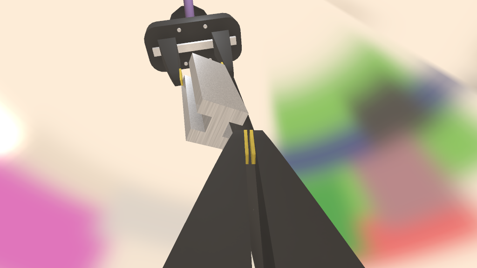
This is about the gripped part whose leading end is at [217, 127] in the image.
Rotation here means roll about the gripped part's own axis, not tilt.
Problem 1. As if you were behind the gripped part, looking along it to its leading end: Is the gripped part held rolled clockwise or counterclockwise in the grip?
counterclockwise
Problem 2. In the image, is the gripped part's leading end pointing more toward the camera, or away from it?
toward
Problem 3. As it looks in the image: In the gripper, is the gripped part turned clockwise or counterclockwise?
clockwise
